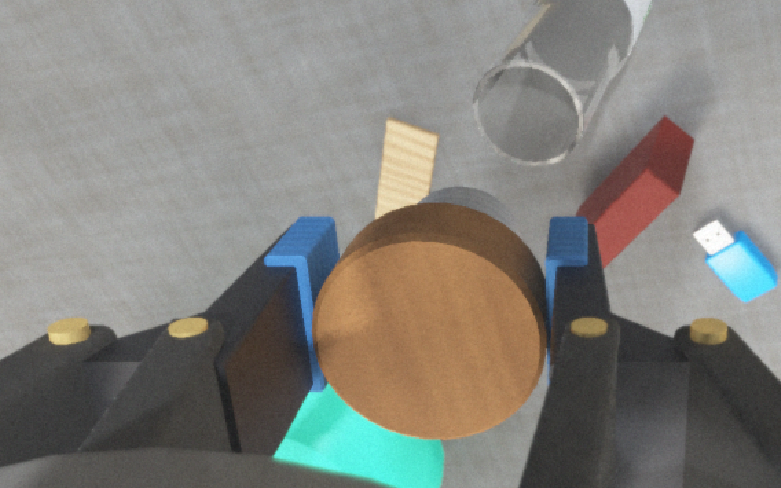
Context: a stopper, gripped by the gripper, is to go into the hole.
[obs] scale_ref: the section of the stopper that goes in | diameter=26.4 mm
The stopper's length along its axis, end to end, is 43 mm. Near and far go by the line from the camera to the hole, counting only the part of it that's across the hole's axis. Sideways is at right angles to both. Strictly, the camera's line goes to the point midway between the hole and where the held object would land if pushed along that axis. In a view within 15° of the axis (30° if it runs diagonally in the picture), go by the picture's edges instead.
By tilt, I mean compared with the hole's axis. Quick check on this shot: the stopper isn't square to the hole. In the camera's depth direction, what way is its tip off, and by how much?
Away from the camera, 17.2°

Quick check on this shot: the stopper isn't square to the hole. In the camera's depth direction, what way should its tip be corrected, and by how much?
Toward the camera, 17.2°

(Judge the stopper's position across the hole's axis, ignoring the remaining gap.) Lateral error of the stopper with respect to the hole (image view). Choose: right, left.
Right

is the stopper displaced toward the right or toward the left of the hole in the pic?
toward the right

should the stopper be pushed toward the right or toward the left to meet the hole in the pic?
toward the left

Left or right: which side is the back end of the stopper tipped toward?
Right

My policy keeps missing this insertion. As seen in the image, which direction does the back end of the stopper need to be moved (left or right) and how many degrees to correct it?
Left, 4.5 degrees

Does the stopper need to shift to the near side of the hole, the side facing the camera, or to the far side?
far

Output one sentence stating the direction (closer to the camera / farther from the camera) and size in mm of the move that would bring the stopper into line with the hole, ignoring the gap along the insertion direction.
Move it 6.3 mm farther from the camera.

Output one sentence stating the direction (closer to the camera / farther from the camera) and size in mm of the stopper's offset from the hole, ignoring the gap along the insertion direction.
The stopper is 6.3 mm closer to the camera.
